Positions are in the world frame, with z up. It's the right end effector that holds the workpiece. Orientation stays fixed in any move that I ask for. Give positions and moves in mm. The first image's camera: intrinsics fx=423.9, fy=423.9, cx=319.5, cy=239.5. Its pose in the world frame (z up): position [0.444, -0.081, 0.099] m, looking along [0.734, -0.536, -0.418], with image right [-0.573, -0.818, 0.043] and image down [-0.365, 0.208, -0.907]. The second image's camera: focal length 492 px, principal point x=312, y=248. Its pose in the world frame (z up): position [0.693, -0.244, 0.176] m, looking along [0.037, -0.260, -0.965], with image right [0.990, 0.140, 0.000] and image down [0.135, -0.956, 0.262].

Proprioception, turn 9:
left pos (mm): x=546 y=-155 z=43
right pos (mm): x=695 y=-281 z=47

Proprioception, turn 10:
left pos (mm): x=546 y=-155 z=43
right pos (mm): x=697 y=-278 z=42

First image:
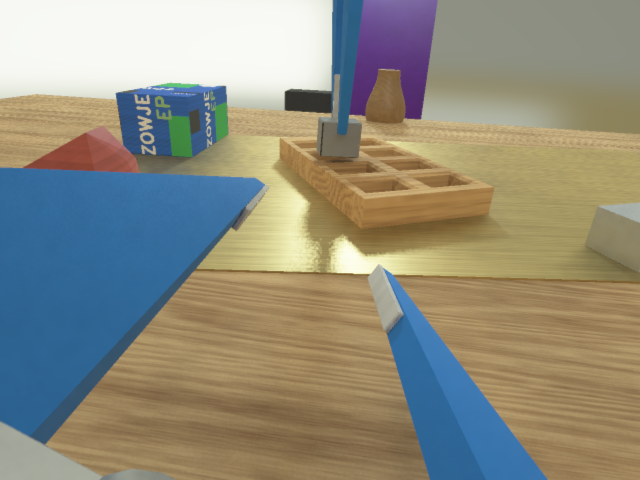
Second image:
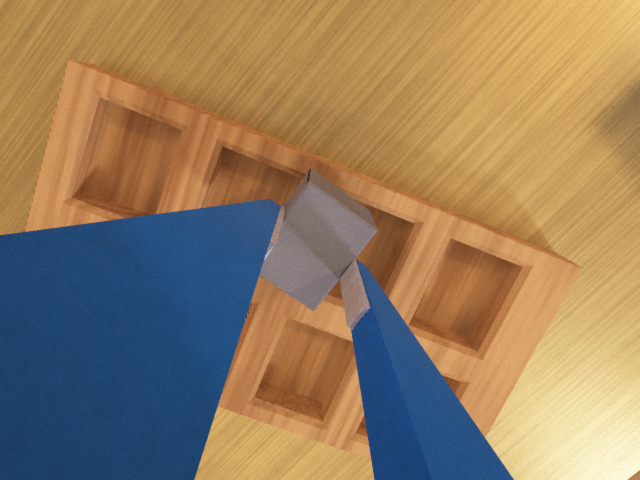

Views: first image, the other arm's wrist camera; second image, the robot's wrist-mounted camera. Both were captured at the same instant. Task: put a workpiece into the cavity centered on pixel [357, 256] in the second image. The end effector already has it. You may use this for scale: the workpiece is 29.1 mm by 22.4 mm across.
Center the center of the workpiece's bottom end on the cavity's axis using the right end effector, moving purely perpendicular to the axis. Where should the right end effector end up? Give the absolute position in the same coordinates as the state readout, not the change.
x=713 y=-287 z=42
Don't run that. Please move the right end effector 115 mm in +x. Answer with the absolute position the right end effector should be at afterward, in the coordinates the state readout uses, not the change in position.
x=812 y=-278 z=42
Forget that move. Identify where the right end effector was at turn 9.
x=695 y=-281 z=47
